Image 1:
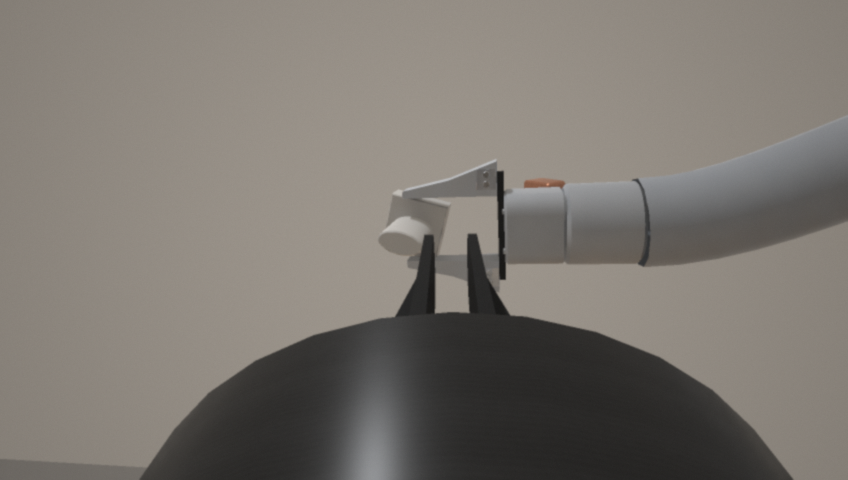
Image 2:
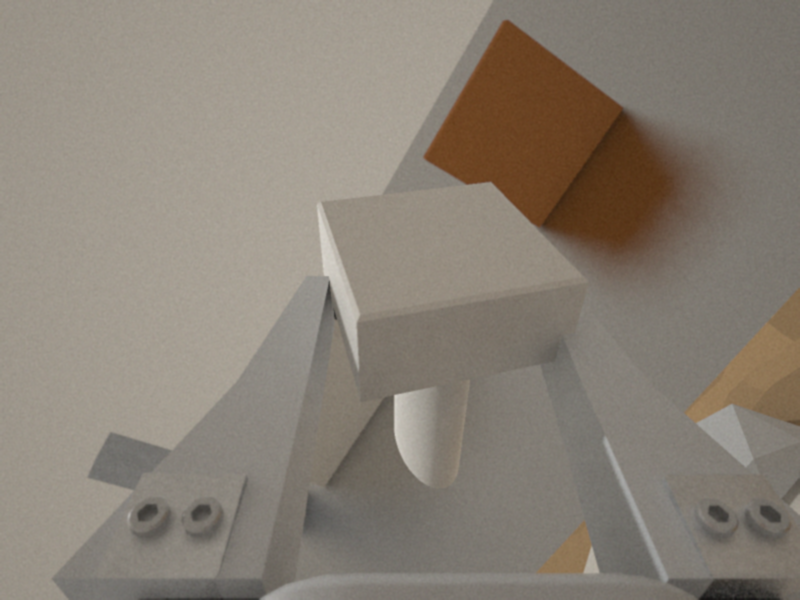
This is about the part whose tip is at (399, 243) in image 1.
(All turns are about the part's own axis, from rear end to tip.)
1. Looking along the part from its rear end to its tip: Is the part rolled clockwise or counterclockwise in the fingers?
Counterclockwise
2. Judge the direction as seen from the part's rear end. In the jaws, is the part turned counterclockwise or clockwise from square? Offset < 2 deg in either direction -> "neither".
Counterclockwise
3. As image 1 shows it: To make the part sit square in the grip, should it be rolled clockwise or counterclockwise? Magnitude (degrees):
Counterclockwise, 16 deg
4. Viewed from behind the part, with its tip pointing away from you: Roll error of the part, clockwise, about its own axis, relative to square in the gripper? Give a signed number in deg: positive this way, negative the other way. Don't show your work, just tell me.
-16
